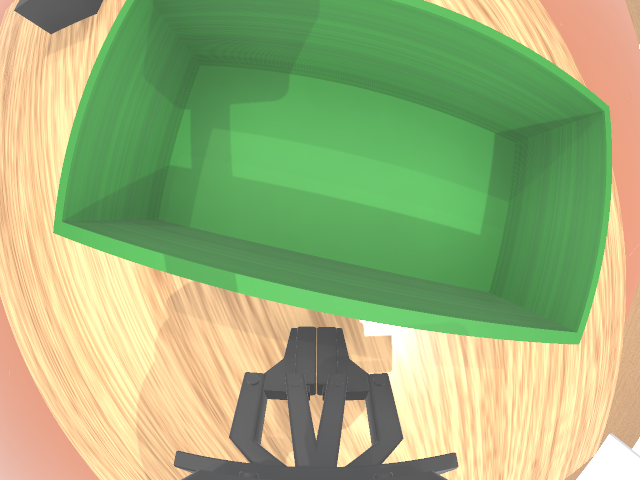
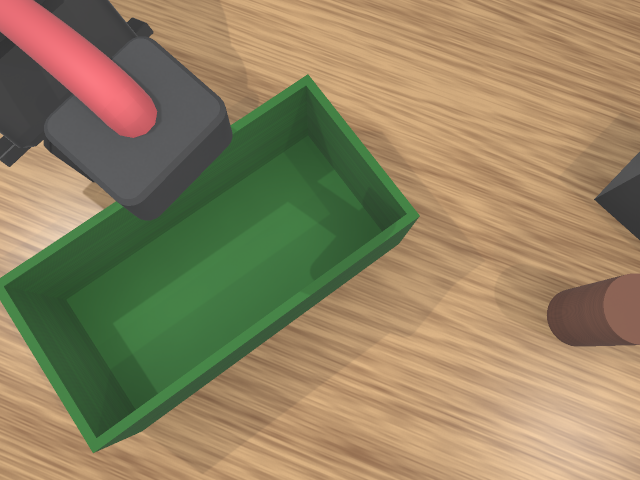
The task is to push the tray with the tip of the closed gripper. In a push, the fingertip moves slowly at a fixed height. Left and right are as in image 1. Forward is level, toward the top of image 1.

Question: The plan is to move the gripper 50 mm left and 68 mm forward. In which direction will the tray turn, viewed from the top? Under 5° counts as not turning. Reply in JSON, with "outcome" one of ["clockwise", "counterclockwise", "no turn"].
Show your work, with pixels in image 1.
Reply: The push goes from (316, 334) to (197, 172).
In image 1, it goes mostly up.
The center of mass is at (356, 159). Projected to the push's height, it's at (349, 168).
The push's line passes left of the center of mass.
Pushing up, left of the center of mass, turns it clockwise.
Answer: {"outcome": "clockwise"}

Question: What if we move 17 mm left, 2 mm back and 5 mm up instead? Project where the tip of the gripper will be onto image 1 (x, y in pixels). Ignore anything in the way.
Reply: (275, 342)

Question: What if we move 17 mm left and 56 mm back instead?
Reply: (282, 431)

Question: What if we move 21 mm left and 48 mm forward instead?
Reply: (264, 219)

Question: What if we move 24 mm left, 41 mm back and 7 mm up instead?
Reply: (264, 418)

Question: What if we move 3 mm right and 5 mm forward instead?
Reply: (323, 323)
